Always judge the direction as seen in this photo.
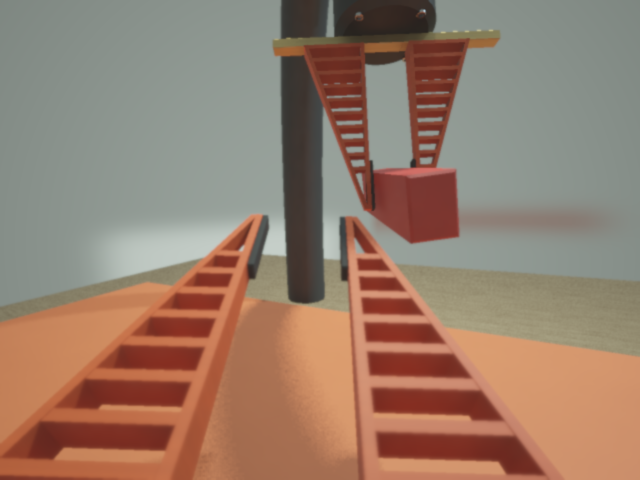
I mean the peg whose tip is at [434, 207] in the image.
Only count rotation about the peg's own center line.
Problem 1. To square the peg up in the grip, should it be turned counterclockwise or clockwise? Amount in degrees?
6 deg clockwise
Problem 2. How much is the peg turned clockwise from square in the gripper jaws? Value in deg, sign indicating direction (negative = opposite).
-6
